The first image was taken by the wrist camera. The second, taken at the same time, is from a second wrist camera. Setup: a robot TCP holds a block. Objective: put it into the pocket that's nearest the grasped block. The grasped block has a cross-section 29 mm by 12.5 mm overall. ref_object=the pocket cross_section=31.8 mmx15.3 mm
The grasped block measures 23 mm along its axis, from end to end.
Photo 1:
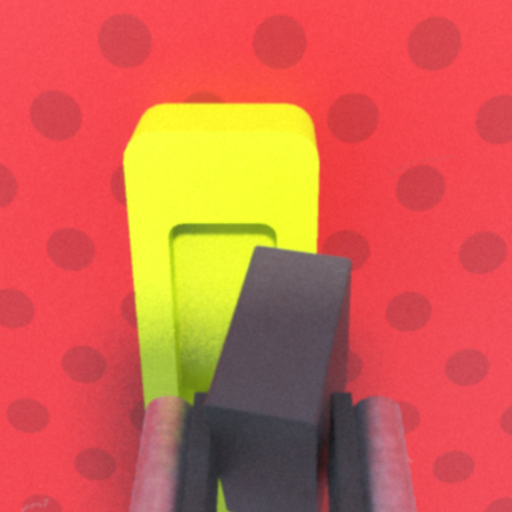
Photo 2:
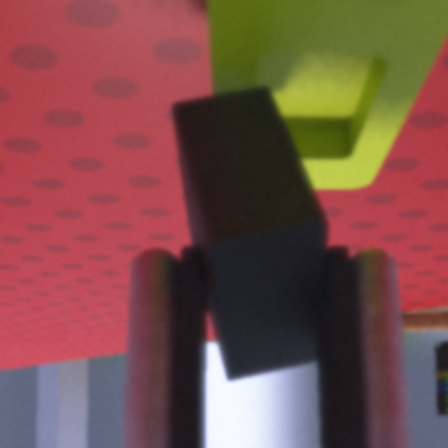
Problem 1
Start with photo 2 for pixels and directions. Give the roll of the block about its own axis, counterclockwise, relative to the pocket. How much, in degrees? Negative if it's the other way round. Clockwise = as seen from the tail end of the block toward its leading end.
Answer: 0
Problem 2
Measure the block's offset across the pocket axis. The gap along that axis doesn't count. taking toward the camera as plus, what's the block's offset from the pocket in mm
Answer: -4 mm
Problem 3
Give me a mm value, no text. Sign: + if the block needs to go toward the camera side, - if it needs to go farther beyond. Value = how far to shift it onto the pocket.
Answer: 4
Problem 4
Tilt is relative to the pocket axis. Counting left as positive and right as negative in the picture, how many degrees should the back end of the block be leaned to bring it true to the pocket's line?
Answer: 14°
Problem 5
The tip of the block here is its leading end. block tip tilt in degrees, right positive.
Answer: -14
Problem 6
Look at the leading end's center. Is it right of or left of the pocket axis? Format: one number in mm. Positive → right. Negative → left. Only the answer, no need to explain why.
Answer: -12
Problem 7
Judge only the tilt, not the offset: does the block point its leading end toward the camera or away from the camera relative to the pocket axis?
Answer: Away
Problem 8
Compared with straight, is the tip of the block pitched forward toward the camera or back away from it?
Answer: The tip is pitched back away from the camera.
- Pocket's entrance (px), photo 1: (225, 321)
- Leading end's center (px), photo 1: (304, 319)
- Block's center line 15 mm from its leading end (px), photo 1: (280, 414)
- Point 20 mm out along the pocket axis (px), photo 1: (216, 403)
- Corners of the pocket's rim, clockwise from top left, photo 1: (167, 223), (277, 223), (276, 409), (178, 409)
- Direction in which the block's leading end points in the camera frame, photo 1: [0.22, -0.76, 0.61]
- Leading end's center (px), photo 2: (227, 176)
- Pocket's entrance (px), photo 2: (312, 114)
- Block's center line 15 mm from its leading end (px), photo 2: (254, 259)
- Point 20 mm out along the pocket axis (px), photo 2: (317, 258)
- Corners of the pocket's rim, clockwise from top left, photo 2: (258, 52), (392, 56), (350, 160), (252, 159)
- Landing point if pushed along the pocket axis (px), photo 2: (227, 128)
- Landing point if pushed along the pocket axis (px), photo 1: (302, 294)
